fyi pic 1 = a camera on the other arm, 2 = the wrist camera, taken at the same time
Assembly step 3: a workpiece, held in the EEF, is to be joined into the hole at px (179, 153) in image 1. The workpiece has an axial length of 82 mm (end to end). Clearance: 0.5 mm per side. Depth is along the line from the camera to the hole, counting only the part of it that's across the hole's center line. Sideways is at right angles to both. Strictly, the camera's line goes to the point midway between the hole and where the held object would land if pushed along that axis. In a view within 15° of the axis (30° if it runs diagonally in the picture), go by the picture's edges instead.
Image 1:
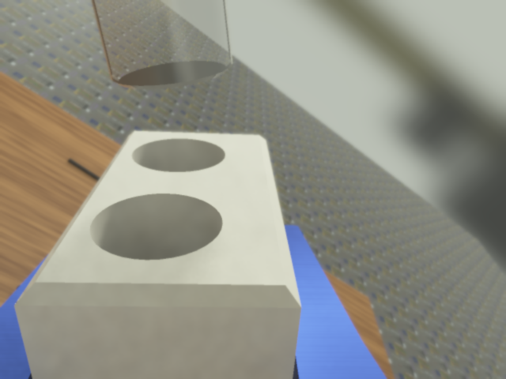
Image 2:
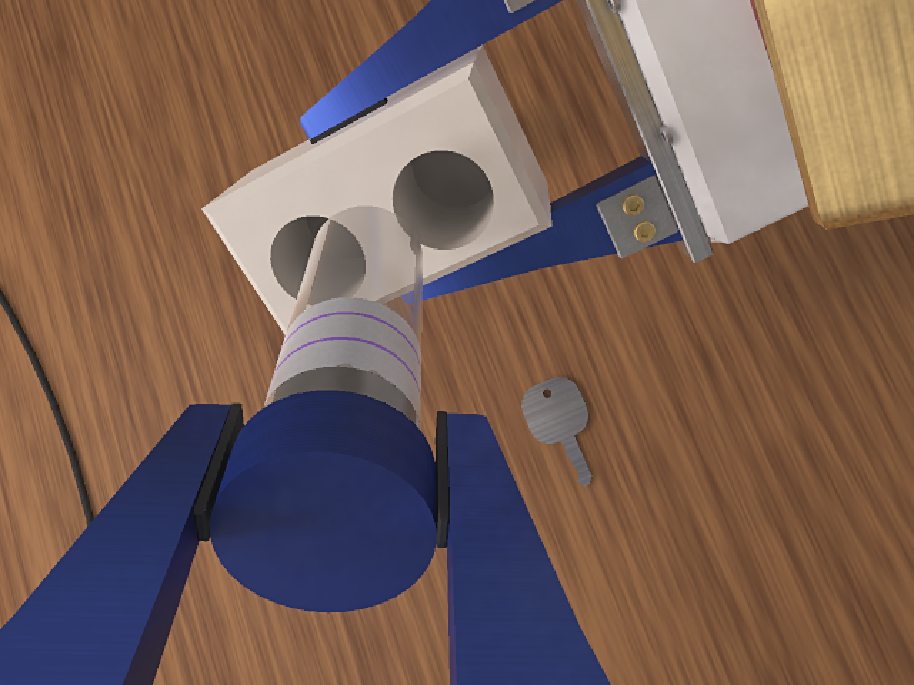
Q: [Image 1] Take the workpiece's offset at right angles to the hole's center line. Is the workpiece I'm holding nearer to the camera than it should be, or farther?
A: It's nearer than it should be.

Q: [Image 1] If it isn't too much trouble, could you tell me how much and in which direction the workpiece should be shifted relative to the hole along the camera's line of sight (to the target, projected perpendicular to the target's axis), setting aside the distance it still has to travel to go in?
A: 21.5 mm away from the camera

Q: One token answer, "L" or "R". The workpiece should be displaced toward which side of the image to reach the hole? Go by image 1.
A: R

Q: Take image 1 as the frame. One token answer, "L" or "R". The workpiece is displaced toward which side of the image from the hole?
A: L

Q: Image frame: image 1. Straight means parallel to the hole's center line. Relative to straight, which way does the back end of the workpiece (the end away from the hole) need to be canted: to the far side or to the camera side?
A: Far side

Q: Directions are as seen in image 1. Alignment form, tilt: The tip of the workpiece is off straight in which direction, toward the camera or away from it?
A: The tip is off straight by 2.0° away from the camera.

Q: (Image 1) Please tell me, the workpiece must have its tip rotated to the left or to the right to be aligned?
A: To the left.

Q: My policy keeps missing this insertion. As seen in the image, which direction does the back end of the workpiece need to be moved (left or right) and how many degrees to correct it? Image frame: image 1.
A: Right, 8.2 degrees

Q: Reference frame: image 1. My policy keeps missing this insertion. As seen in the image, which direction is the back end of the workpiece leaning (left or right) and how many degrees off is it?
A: Left, 8.2 degrees
